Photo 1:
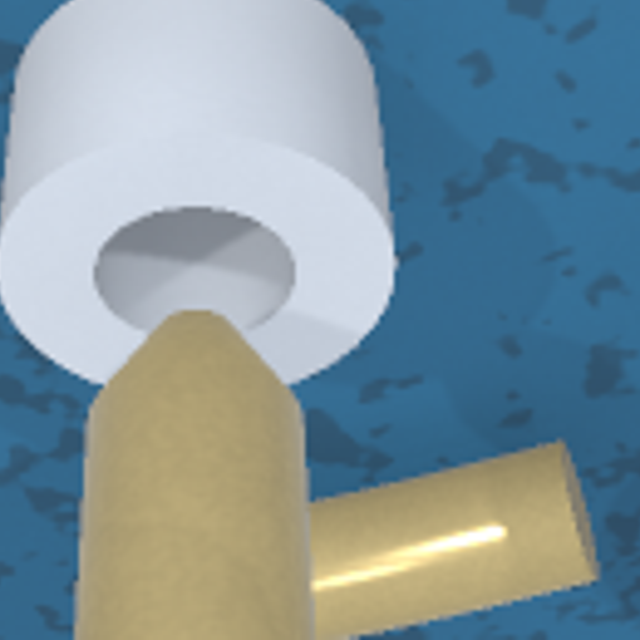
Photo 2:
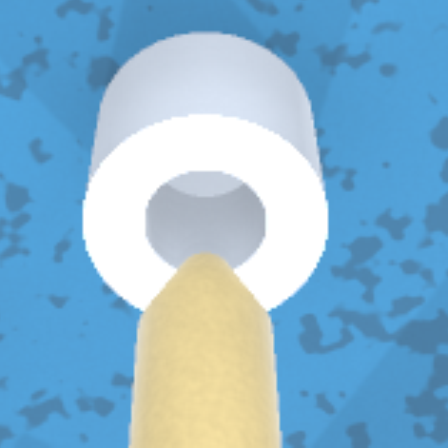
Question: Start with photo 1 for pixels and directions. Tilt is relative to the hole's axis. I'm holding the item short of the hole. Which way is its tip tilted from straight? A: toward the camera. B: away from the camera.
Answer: B
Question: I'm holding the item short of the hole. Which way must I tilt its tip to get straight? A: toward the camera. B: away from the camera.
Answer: A
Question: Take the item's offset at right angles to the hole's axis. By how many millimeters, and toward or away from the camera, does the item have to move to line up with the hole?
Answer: 1.1 mm away from the camera.
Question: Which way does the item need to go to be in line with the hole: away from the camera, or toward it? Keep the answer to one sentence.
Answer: It needs to go away from the camera.
